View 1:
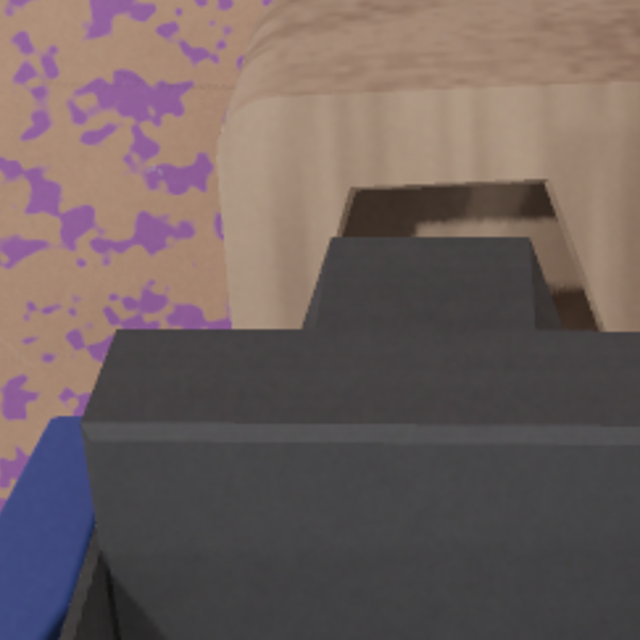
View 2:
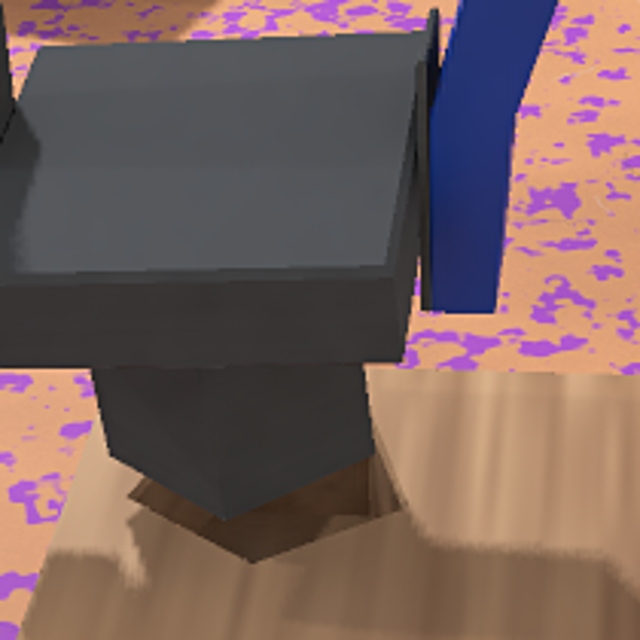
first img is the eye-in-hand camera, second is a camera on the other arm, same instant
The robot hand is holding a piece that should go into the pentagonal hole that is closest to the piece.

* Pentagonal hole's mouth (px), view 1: (454, 304)
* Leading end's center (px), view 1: (432, 347)
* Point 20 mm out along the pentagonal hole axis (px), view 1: (461, 399)
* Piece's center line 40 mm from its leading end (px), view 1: (418, 632)
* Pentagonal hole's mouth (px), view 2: (272, 475)
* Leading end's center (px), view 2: (247, 426)
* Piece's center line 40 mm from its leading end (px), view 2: (203, 175)
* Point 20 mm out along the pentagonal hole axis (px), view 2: (264, 349)
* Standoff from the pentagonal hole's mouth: 8.3 mm
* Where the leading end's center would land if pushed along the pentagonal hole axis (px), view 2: (251, 477)
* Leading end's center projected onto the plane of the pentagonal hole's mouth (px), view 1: (430, 311)
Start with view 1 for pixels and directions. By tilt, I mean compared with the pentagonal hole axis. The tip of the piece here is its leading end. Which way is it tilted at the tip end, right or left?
right
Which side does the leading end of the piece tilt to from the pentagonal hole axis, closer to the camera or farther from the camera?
Closer
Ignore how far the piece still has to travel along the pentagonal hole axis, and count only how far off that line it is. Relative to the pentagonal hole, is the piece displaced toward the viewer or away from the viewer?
Away from the viewer
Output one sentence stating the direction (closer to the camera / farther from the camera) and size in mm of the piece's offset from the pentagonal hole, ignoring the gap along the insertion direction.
The piece is 0.6 mm farther from the camera.
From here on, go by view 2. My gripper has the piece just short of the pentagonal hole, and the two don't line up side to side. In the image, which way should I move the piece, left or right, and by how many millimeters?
Right, 3.0 mm
